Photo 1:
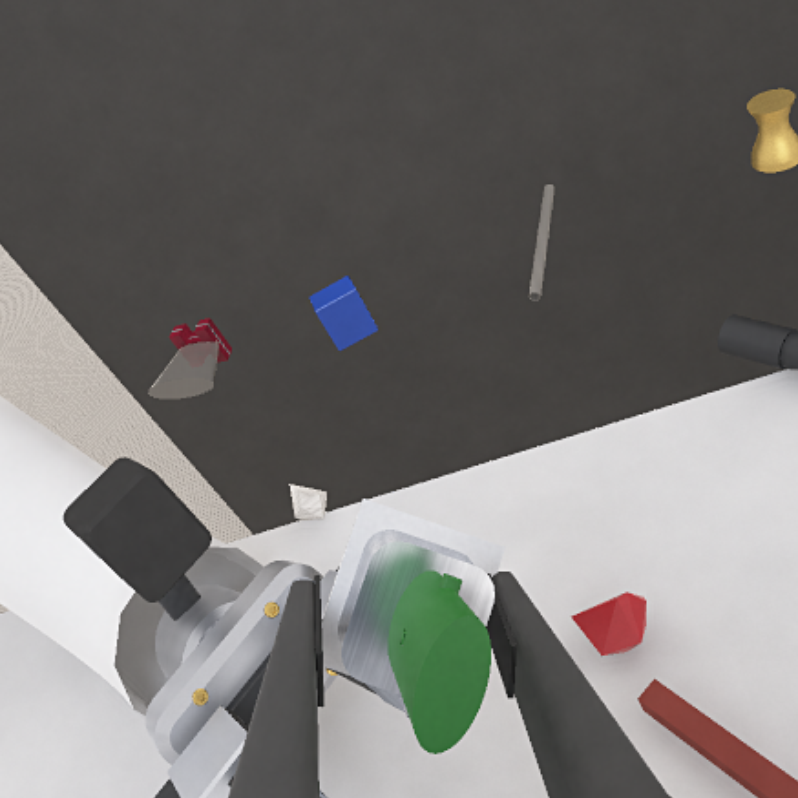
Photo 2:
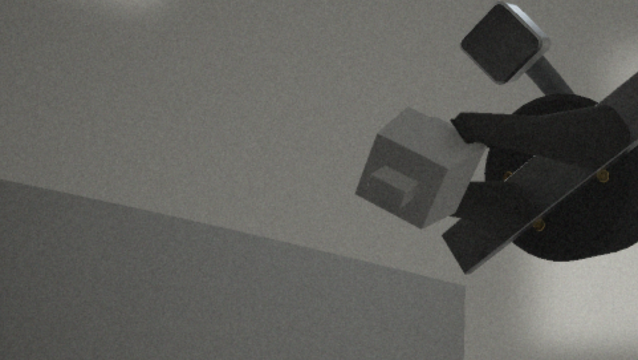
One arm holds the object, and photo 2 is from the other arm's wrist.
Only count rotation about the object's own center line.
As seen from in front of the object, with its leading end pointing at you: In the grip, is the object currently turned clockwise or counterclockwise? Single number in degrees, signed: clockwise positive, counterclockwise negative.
-21
